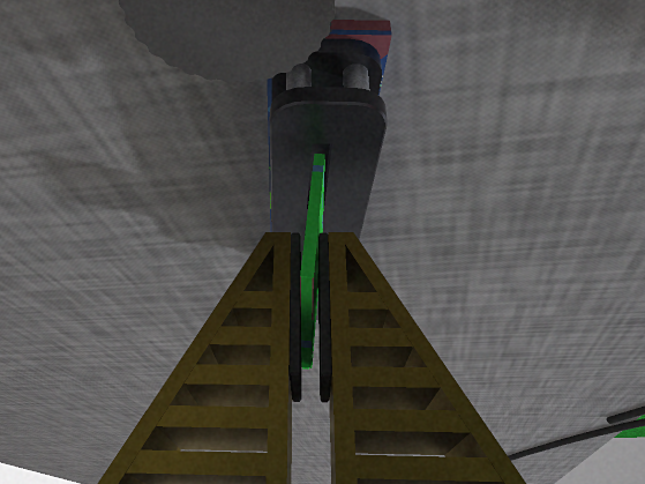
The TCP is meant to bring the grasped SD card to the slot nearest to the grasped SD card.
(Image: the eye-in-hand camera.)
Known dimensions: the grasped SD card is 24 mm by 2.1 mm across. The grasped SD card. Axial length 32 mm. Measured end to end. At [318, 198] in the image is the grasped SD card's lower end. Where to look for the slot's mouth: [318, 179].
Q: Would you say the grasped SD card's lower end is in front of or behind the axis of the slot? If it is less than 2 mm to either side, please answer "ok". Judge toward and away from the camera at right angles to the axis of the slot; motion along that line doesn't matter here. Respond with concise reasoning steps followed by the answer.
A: Leading end at [318, 198], slot at [318, 179]
Gap along the axis ≈ 5.0 mm
Pushed straight in, it lands at [318, 178]
Its miss has a component of 0.5 px toward the viewer
Scale that way ≈ 2.51 px/mm
Offset = 0.5 / 2.51 = 0.2 mm
So: ok
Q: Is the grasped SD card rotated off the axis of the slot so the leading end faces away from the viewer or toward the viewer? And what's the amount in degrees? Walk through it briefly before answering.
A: If it were straight, the grasped SD card would be seen about 59° from end-on
It's seen about 41° from end-on
Its back end leans 59 - 41 = 18° toward the viewer, so its leading end points away from the viewer
So: Away, 18 deg
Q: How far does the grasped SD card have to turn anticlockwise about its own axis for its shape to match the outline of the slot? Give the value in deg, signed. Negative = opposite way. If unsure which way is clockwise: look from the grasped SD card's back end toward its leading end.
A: -3
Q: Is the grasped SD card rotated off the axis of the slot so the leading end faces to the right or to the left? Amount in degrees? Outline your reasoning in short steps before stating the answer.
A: Leading end at [318, 198]
30 mm back along its center line: [307, 316]
If it were straight, that would be at [321, 342]
The difference has a component of 13.1 px to the left
At about 5.74 px/mm, that's 13.1 / 5.74 = 2.3 mm
Its back end leans asin(2.3 / 30) = 4° that way, so its leading end points to the right
So: Right, 4 deg
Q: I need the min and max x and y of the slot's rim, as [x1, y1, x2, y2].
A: [306, 143, 332, 209]
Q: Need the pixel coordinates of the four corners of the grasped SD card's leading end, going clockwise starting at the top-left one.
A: [314, 152], [325, 153], [322, 239], [313, 239]
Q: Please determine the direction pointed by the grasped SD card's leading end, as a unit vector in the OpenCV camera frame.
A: [0.12, -0.58, 0.81]
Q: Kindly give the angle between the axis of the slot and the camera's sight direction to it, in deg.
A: 57 deg
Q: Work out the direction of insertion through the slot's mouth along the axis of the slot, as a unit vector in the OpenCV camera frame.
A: [0.03, -0.80, 0.60]
